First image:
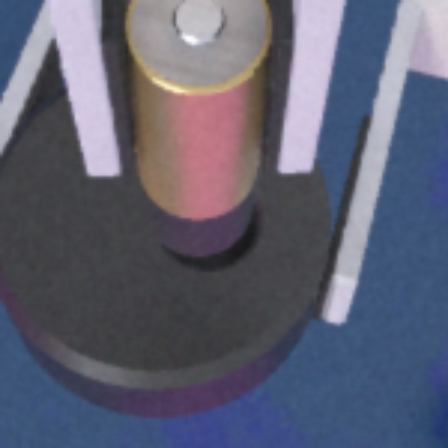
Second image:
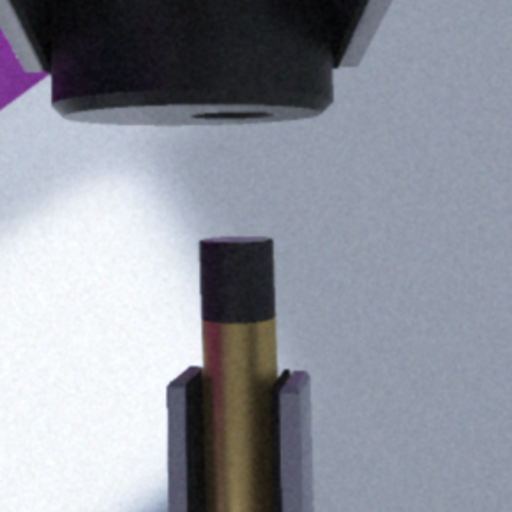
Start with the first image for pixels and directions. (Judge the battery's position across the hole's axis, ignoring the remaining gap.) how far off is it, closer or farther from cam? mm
closer, 6.4 mm

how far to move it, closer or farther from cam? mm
farther, 6.4 mm

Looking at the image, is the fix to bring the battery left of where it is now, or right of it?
The fix is to bring it right.
